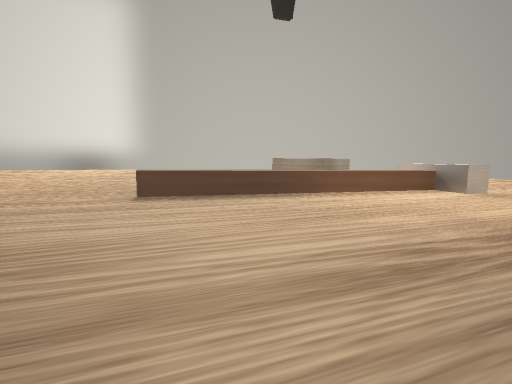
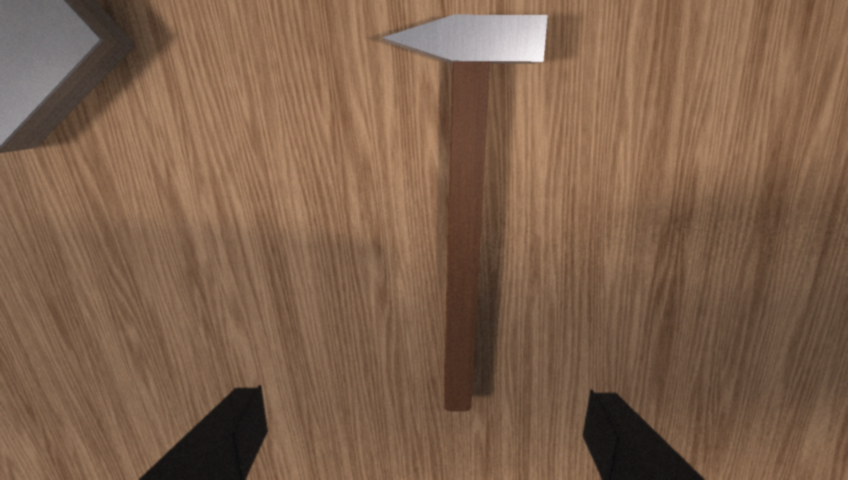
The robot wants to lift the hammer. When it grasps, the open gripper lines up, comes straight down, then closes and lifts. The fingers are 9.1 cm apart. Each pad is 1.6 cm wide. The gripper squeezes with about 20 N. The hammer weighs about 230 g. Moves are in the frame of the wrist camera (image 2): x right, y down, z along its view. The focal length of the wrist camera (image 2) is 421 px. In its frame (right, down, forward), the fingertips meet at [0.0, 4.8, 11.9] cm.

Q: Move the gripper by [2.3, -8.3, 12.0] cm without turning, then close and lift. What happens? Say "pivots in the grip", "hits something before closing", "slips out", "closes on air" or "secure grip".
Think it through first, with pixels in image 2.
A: Open fingertips: [385, 178] and [545, 180]
Their height above the table: 0.7 cm
Way in: clear.
The fingers overlap it by 0.8 cm from their tips.
Width at the pads: 1.7 cm
Once gripped, the pads press on it head-on.
Weight: about 230 g
Center of mass: [474, 79], 5.3 cm horizontally from the middle of where it's gripped
The pads can hold that.
Answer: secure grip

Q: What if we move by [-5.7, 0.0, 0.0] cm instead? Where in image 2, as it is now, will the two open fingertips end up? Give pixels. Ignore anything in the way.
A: [62, 408] and [383, 413]

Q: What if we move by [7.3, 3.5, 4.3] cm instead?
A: [495, 453] and [730, 456]
